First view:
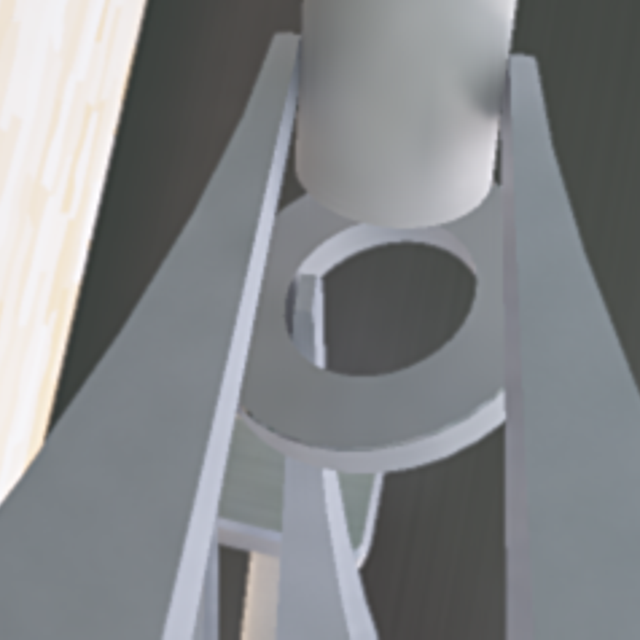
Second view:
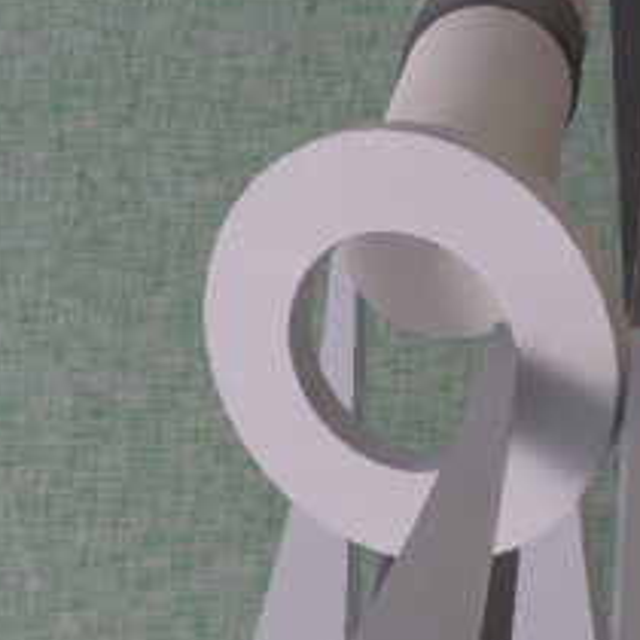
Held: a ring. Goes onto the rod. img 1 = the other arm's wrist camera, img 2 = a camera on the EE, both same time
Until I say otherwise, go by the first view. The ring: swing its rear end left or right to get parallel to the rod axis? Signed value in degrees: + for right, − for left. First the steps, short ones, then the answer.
Leading end at [379, 293]
10 mm back along its center line: [400, 348]
If it were straight, that would be at [373, 360]
The difference has a component of 26.2 px right
At about 8.76 px/mm, that's 26.2 / 8.76 = 3.0 mm
Its rear end leans asin(3.0 / 10) = 17° that way, so its leading end points left
Final answer: -17
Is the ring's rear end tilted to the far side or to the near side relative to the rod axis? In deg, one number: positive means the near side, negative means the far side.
-11
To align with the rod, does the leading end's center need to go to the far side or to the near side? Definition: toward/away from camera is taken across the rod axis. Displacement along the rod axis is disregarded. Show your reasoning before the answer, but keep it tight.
The first view: leading end at [379, 293], rod at [393, 166]
The second view: leading end at [420, 338], rod at [443, 251]
Let g be the gap along the axis, d the offset away from the first view's camera, and s the offset to the right in the first view
s ≈ -0.3 mm
In the first view it looks 14.0 mm out along the axis: 0.81 g - 0.58 d = 14.0
In the second view it looks 7.9 mm out along the axis: 0.51 g - 0.85 d + 0.15 s = 7.9
Solving: g = 18.6 mm, d = 1.8 mm
Final answer: near side
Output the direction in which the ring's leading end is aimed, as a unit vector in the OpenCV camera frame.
[-0.27, -0.76, -0.59]
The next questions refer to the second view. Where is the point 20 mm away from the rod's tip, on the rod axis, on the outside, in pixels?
[413, 363]
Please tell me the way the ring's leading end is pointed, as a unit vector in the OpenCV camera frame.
[0.39, -0.29, 0.88]
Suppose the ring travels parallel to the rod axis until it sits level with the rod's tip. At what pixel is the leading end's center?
[446, 238]
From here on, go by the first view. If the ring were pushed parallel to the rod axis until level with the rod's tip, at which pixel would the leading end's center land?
[391, 157]
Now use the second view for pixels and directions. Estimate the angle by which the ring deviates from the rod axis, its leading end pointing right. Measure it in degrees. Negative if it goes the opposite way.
19
